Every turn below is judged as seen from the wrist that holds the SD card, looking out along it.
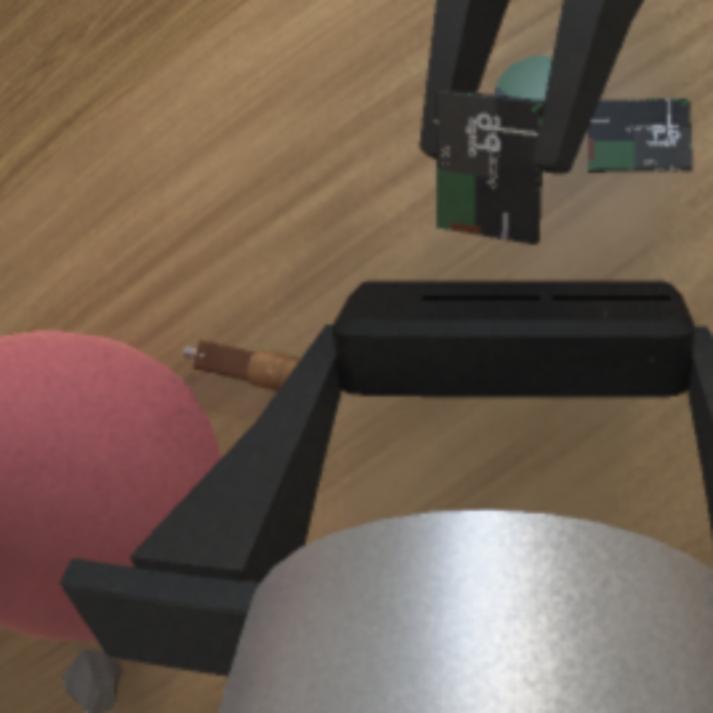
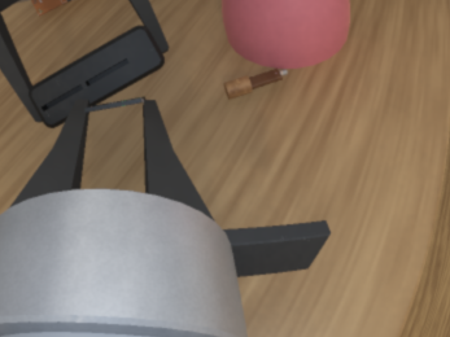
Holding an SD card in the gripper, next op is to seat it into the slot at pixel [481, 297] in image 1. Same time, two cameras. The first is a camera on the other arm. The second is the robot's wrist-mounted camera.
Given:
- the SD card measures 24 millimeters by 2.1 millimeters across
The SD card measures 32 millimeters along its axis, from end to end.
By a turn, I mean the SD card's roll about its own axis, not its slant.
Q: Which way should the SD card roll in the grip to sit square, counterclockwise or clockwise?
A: Clockwise
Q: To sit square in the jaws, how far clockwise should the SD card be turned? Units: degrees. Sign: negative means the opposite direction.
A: 11
